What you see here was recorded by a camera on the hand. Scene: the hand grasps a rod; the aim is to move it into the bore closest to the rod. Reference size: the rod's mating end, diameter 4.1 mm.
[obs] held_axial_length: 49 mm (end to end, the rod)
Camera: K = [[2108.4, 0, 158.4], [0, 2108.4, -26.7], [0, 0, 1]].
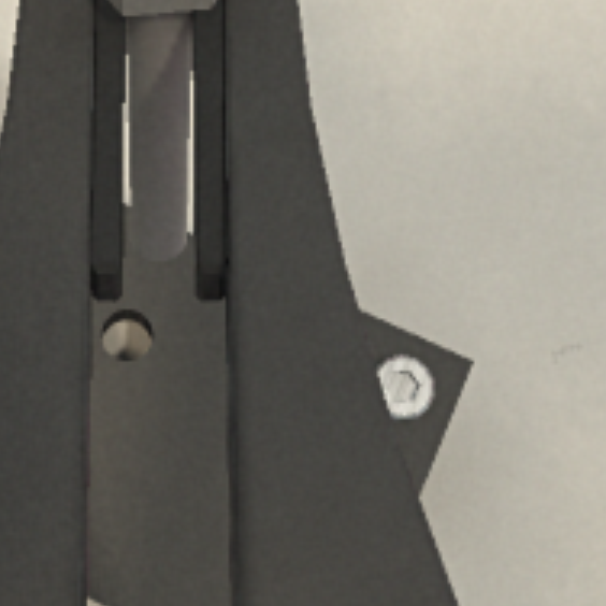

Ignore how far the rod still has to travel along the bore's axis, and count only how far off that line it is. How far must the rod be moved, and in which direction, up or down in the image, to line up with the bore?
0.9 mm up
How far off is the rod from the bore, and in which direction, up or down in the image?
0.9 mm down
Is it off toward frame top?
No
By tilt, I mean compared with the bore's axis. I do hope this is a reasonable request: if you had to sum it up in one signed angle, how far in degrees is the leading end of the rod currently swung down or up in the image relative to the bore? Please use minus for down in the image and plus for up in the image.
-15°
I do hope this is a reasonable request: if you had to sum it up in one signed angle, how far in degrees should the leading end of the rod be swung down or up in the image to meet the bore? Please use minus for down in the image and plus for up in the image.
+15°
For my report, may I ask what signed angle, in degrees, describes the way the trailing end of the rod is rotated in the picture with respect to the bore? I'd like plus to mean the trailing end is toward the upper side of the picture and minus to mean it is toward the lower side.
+15°
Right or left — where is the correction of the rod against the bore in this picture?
Left
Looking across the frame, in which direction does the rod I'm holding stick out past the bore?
To the right.
